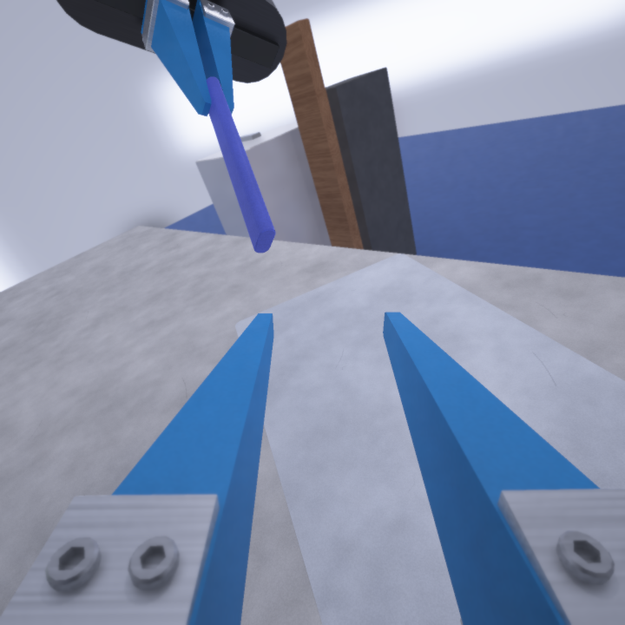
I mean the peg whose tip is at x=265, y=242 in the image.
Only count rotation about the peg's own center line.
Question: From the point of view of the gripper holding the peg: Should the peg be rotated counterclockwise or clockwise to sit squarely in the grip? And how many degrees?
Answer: Counterclockwise, 8°
